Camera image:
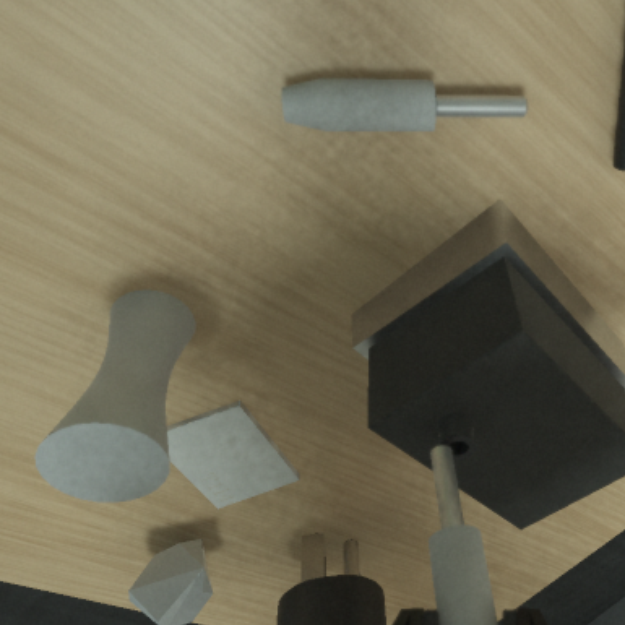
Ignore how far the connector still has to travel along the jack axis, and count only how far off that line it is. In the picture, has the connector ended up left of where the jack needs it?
Yes

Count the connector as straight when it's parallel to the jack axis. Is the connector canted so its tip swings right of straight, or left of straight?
Left

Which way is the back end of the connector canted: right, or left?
It's canted right.

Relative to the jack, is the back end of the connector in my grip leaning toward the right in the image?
Yes

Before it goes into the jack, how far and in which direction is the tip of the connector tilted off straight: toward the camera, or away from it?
5° toward the camera

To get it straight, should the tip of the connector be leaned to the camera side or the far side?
Lean it 5° to the far side.

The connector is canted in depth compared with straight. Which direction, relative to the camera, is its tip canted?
Toward the camera
